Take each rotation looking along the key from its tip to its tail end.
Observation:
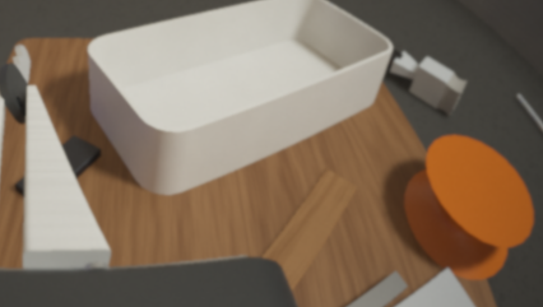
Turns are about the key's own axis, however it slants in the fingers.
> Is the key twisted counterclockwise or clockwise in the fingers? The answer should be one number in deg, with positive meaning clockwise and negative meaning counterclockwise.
28
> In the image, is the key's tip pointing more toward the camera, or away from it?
Away
